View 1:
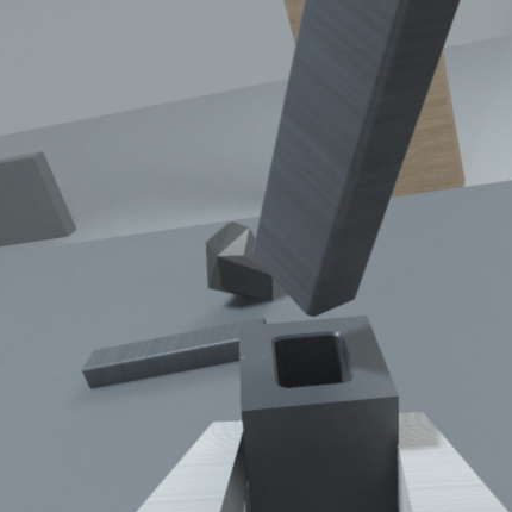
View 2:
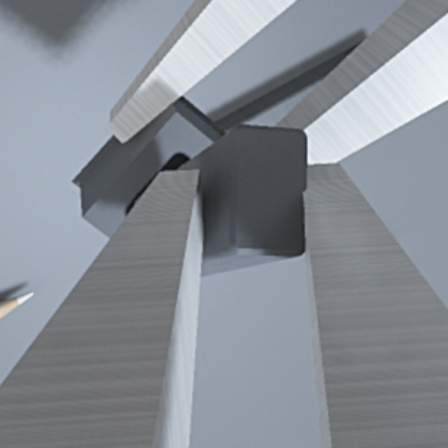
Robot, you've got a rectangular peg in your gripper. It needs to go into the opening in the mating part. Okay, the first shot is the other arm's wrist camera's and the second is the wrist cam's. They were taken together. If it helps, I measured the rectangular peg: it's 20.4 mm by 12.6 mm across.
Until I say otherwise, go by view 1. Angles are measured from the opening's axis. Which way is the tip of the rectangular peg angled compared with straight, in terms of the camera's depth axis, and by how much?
Away from the camera, 22°
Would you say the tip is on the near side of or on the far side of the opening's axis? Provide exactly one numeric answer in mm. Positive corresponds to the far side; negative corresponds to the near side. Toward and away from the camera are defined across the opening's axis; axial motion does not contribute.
8
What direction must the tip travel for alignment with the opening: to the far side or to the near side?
near side
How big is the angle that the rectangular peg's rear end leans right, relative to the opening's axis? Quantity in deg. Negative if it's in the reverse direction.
14
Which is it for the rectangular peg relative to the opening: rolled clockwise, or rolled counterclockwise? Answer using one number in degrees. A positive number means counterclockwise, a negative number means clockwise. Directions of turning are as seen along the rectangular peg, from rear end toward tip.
35
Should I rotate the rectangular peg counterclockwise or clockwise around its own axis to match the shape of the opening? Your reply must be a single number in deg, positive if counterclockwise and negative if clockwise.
-35
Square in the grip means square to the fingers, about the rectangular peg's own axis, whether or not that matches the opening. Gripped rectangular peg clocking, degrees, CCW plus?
-4°
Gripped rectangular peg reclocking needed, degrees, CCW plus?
+4°
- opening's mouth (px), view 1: (311, 357)
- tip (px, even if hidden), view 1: (302, 278)
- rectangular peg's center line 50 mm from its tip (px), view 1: (366, 50)
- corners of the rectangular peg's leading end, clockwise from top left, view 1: (254, 257), (296, 242), (351, 299), (310, 317)
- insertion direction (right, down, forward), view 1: [0.02, 0.91, 0.42]
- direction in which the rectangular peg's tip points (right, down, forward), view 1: [-0.25, 0.68, 0.70]
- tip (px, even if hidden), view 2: (157, 239)
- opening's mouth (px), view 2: (170, 197)
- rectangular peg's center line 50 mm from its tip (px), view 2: (204, 218)
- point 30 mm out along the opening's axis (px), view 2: (185, 239)
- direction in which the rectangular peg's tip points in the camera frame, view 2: [-0.34, 0.26, 0.90]
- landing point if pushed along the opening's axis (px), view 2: (152, 219)
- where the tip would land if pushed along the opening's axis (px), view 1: (306, 341)
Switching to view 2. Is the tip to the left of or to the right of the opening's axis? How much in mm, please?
left, 6 mm
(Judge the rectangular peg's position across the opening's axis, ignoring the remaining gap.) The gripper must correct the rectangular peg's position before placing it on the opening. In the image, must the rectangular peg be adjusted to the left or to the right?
To the right
